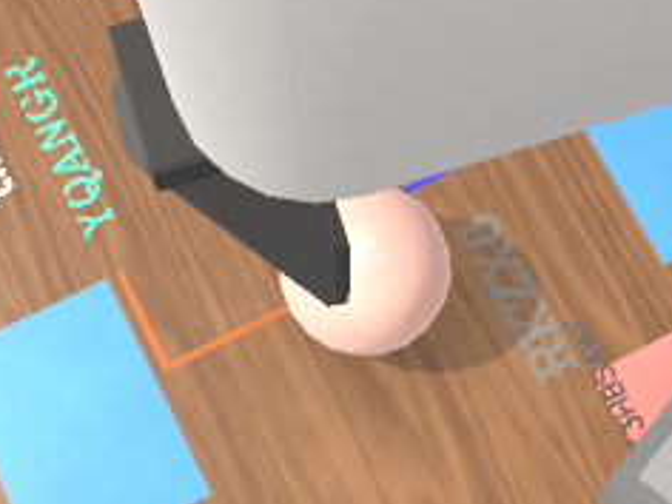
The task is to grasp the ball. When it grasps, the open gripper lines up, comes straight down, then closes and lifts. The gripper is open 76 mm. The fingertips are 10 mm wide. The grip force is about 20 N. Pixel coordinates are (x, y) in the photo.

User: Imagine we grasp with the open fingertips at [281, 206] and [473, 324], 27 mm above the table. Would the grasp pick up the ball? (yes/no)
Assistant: yes
